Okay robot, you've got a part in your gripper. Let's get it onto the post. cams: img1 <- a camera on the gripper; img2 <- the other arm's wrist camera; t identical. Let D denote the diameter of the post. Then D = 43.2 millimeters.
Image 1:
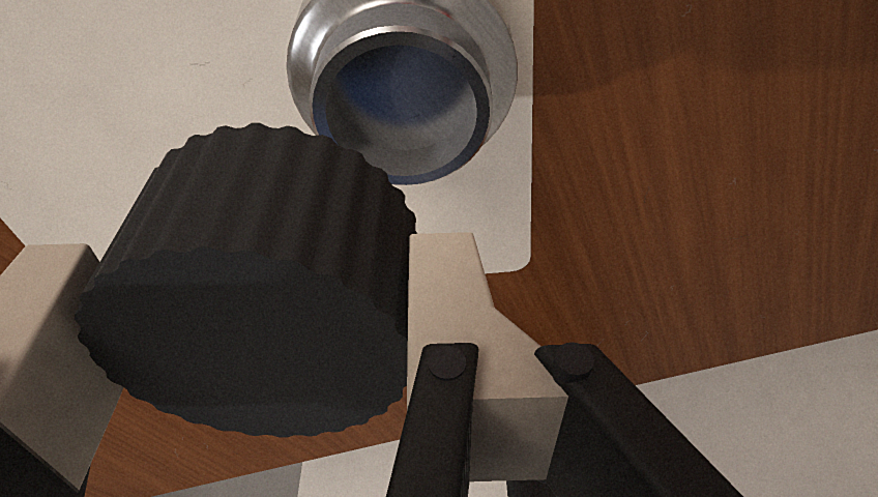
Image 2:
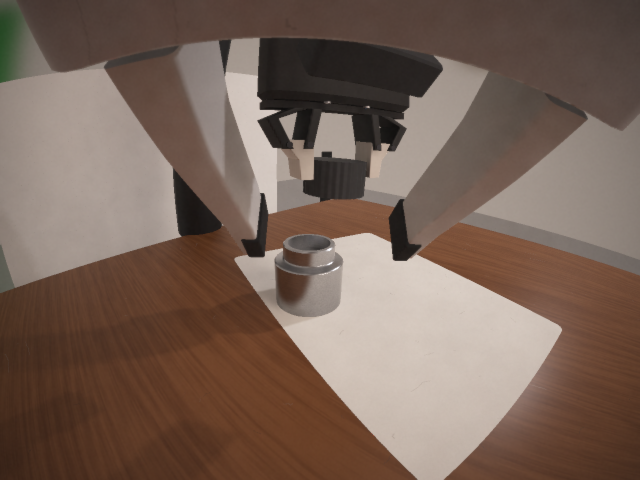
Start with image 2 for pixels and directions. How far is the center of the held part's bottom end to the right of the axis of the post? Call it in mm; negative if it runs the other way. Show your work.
Leading end at (333, 192), post at (309, 242)
Gap along the axis ≈ 40.1 mm
Pushed straight on, it lands at (331, 239)
Its miss has a component of 22.1 px to the right
Scale that way ≈ 1.2 px/mm
Offset = 22.1 / 1.2 = 18.4 mm
Final answer: 18.4
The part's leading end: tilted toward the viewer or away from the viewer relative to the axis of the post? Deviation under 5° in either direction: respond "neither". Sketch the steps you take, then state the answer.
If it were straight, the part would be seen about 79° from end-on
It's seen about 79° from end-on
Its back end leans 79 - 79 = 0°
Final answer: neither
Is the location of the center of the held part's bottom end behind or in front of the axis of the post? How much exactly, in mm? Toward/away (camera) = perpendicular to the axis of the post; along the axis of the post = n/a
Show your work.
Image 2: leading end at (333, 192), post at (309, 242)
Image 1: leading end at (286, 237), post at (401, 116)
Let g be the gap along the axis, d the offset away from image 2's camera, and s the offset to the right in image 2
s ≈ 18.5 mm
In image 2 it looks 40.2 mm out along the axis: 0.93 g + 0.36 d - 0.02 s = 40.2
In image 1 it looks 23.1 mm out along the axis: 0.54 g + 0.78 d - 0.3 s = 23.1
Solving: g = 40.2 mm, d = 8.9 mm
Final answer: 8.9 mm behind
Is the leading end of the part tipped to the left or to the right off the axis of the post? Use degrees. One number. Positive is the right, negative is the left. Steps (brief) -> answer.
Leading end at (333, 192)
20 mm back along its center line: (335, 168)
If it were straight, that would be at (334, 168)
The difference has a component of 0.8 px to the right
At about 1.26 px/mm, that's 0.8 / 1.26 = 0.6 mm
Its back end leans asin(0.6 / 20) = 2° that way, so its leading end points to the left
Final answer: -2
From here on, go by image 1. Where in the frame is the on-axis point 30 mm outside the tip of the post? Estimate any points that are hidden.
(398, 200)
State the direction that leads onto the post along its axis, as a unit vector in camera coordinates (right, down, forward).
[-0.02, -0.72, 0.70]
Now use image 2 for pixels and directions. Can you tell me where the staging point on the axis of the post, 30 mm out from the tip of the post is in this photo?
(309, 206)
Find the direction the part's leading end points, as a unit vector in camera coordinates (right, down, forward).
[-0.06, 0.94, 0.34]
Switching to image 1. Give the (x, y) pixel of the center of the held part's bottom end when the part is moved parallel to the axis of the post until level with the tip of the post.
(314, 117)
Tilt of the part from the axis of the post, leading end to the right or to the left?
Right
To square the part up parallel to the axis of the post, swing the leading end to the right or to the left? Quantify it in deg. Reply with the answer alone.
2° left
